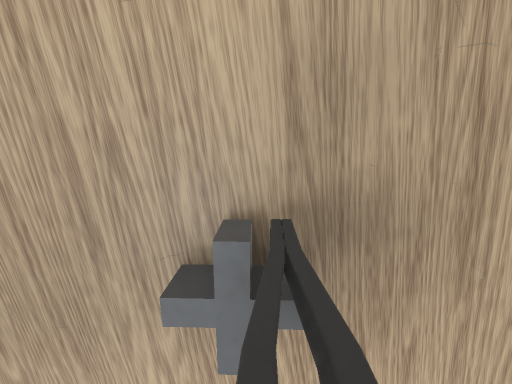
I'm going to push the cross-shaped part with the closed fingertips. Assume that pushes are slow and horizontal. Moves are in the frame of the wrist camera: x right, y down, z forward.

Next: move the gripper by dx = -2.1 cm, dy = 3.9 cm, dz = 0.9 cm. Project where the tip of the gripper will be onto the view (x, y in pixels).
(245, 287)

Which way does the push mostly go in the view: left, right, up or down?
down

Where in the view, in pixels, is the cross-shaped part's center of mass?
(235, 293)

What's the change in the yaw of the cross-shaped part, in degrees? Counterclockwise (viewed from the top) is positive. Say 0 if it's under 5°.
0

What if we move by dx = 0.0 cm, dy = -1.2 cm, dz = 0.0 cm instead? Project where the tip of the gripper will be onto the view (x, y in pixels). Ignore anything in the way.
(280, 210)

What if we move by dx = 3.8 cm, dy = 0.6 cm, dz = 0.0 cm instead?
(342, 241)

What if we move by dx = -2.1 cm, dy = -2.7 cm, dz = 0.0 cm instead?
(245, 186)
